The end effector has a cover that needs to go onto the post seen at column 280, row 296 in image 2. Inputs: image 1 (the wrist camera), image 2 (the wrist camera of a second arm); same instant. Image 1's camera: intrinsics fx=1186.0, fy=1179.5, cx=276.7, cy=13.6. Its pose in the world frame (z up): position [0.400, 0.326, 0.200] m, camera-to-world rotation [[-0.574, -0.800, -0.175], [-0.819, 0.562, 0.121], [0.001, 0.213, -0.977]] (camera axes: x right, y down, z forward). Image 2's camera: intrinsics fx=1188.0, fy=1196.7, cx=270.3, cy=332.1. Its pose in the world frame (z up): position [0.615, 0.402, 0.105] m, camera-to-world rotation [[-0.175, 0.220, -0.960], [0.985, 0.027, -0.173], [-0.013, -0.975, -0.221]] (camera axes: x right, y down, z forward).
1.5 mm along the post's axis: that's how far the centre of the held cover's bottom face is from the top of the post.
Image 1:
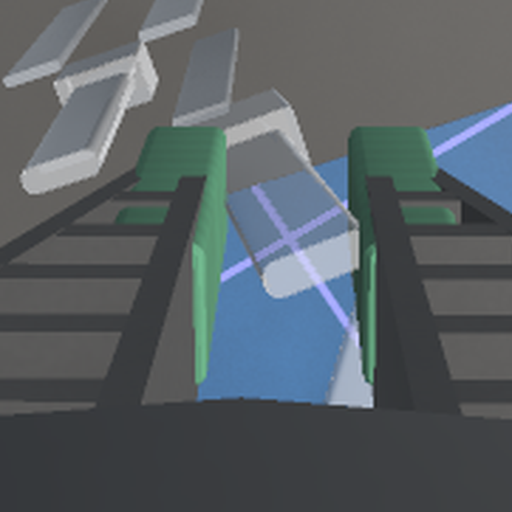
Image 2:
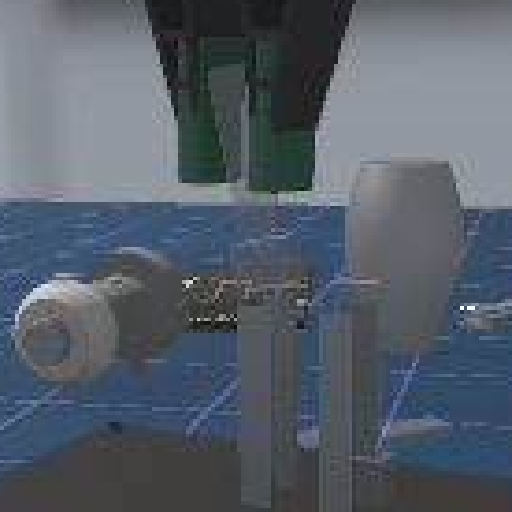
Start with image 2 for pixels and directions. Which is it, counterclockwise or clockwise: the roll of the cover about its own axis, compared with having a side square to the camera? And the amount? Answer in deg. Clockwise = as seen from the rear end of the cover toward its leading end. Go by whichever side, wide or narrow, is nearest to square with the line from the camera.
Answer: Unclear from this view: somewhere between 38° clockwise and 10° clockwise. A closer look or another angle would help.

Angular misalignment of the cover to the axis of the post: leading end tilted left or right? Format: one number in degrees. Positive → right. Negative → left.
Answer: +10

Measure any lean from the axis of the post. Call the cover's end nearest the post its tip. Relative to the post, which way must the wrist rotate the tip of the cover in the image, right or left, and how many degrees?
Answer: Left, 10 degrees

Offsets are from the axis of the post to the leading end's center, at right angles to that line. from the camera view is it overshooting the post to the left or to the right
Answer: to the left

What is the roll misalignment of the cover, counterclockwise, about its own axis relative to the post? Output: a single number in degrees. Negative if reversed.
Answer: -1

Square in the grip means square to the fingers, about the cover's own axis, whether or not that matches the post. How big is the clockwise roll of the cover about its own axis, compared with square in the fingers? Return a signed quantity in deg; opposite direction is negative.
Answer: -18

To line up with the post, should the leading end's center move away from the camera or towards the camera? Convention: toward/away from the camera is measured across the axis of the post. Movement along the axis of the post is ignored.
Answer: towards

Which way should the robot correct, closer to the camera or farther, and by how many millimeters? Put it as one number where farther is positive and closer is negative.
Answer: -4.4 mm

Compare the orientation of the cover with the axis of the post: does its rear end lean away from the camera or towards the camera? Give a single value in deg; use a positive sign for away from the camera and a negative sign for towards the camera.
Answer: +5
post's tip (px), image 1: (200, 116)
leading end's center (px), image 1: (233, 133)
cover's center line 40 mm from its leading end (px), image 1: (300, 237)
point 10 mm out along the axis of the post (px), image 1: (195, 140)
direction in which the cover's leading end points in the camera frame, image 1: [-0.19, -0.14, 0.97]
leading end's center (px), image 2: (272, 286)
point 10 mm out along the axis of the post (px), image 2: (279, 250)
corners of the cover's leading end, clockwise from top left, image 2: (236, 293), (253, 287), (307, 279), (292, 285)
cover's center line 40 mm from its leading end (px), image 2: (235, 101)
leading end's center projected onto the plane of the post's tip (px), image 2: (272, 292)
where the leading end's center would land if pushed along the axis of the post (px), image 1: (234, 130)

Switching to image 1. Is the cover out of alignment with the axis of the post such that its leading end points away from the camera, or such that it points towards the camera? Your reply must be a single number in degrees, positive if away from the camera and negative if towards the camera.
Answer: +6

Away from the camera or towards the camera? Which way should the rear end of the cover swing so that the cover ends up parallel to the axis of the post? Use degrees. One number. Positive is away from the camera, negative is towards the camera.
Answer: +6
